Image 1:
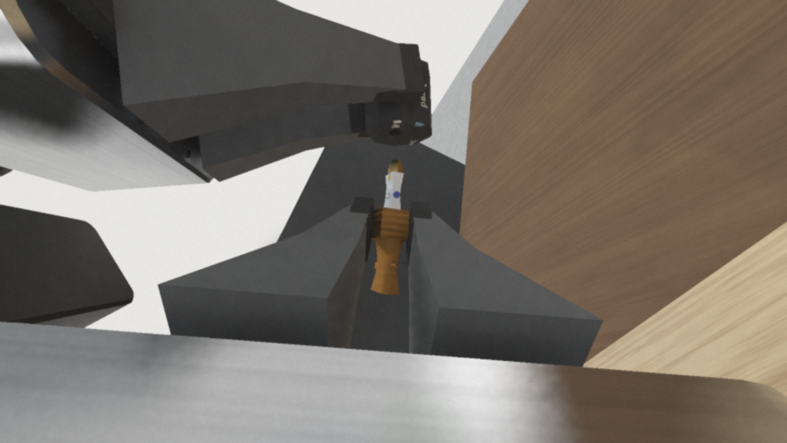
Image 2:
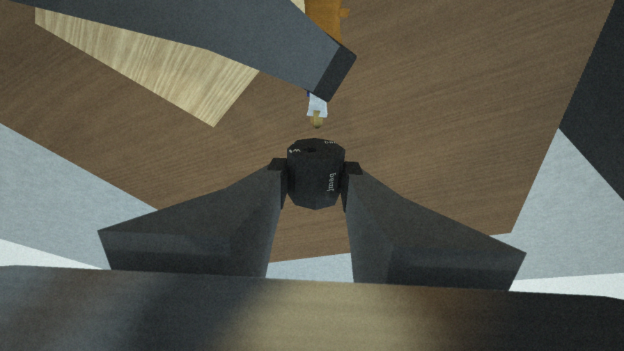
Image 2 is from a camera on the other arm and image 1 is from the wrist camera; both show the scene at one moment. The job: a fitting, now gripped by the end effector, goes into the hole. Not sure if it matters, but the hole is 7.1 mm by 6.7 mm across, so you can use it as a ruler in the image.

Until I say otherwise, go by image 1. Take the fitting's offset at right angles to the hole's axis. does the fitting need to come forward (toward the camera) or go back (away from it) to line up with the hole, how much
forward, 2.6 mm
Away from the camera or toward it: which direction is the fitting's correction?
Toward the camera.
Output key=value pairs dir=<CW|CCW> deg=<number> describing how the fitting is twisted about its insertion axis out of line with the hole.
dir=CW deg=11
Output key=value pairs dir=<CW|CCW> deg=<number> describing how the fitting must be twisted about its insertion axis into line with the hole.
dir=CCW deg=11
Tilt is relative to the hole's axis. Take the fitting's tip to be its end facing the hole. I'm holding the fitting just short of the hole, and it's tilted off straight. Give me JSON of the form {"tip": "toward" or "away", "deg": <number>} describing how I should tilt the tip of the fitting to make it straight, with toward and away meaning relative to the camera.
{"tip": "toward", "deg": 2}
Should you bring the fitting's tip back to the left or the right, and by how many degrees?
The left, 6°
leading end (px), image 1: (395, 160)
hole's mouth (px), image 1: (395, 132)
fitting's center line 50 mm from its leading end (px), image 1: (386, 270)
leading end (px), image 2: (316, 126)
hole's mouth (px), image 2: (310, 149)
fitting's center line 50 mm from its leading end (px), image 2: (322, 6)
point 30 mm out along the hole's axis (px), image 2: (313, 90)
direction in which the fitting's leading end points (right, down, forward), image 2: [-0.04, 0.81, 0.59]
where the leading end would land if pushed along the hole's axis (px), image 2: (315, 149)
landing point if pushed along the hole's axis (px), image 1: (395, 134)
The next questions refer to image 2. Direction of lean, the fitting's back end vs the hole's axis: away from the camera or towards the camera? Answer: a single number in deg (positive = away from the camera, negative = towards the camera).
-6
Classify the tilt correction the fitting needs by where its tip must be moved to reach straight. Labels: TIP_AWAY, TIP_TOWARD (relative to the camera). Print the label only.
TIP_TOWARD
